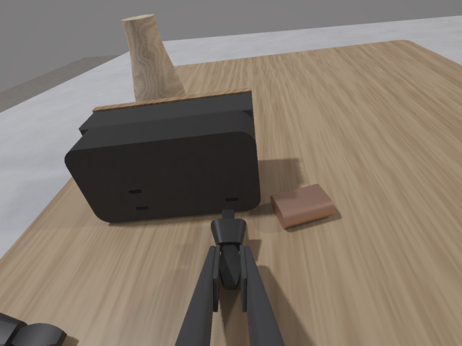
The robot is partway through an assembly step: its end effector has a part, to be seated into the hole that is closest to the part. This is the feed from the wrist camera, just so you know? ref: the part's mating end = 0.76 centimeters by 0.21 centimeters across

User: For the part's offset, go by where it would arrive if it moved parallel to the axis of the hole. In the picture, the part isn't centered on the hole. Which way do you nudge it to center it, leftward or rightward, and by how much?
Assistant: Rightward, 2.4 mm

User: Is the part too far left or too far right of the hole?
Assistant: left

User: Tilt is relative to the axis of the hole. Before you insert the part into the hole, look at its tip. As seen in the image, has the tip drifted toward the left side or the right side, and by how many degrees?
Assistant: The left side, 2 degrees

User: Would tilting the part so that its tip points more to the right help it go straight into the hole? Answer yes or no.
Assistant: yes

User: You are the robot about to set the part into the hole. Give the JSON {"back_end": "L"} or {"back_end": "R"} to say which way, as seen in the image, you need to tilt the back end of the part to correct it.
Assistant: {"back_end": "L"}
